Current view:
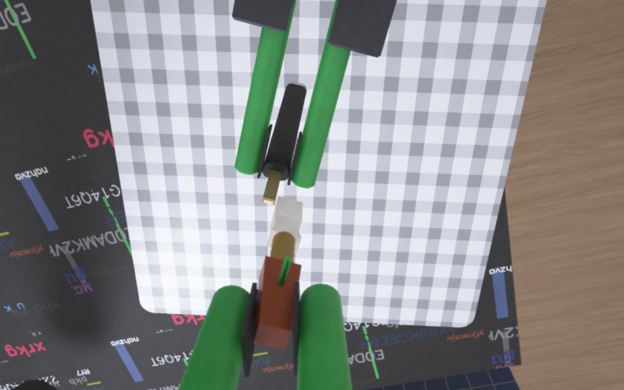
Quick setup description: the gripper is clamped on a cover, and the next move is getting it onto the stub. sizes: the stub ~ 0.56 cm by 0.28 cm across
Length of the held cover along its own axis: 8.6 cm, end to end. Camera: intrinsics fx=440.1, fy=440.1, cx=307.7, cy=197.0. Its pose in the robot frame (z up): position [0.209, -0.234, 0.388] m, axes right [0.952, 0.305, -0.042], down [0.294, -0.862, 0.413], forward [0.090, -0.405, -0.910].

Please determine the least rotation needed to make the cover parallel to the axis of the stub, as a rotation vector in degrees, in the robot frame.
[22, 1, 0]
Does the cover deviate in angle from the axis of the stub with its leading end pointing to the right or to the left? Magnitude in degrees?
1° left
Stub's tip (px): x=268, y=202
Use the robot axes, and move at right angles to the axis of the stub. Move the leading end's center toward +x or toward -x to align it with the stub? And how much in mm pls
8.5 mm -x
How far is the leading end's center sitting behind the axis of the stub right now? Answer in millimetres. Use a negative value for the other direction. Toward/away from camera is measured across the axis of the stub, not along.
-2.4
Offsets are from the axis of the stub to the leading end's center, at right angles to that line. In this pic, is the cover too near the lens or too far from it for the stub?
Too near
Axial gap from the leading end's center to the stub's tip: 3.3 mm
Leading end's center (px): x=288, y=207
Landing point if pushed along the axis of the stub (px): x=289, y=202
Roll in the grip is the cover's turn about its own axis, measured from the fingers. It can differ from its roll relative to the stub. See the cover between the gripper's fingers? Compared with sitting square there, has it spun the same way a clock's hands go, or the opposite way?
It has spun the same way as a clock's hands, by 17°.
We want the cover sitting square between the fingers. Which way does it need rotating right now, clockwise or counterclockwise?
It needs rotating counterclockwise, by 17°.
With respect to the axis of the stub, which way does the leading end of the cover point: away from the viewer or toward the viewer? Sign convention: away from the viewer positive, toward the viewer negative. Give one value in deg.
22
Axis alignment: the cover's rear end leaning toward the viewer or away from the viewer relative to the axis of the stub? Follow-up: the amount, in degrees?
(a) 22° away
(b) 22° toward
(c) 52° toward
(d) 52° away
b
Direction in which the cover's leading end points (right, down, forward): [0.00, -0.34, 0.94]
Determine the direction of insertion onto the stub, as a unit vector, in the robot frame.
[-0.03, 0.29, -0.96]
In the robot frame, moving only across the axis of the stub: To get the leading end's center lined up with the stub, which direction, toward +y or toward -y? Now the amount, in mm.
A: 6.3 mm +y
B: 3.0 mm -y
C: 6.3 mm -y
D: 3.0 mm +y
B
